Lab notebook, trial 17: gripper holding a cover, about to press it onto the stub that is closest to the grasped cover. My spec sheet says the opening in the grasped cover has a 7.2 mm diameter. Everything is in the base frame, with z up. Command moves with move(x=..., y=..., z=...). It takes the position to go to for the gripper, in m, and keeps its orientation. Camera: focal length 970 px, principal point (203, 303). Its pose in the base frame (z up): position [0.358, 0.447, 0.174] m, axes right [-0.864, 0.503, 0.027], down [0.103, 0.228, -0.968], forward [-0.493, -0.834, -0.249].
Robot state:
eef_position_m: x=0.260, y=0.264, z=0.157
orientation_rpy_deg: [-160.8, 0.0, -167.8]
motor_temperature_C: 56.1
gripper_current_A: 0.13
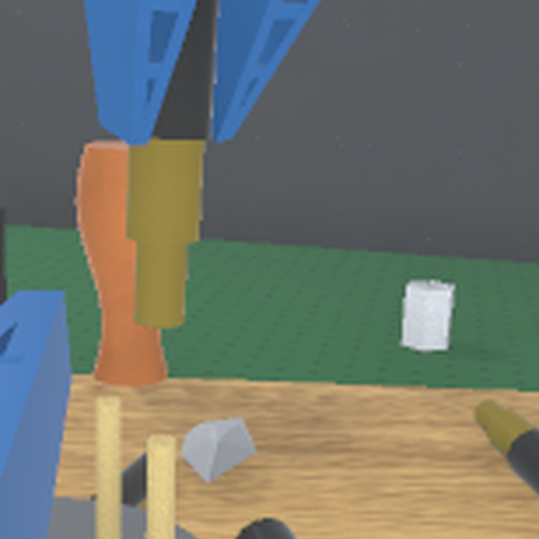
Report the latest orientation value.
[-160.8, 0.0, -167.8]
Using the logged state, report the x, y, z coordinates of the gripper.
x=0.260, y=0.264, z=0.157
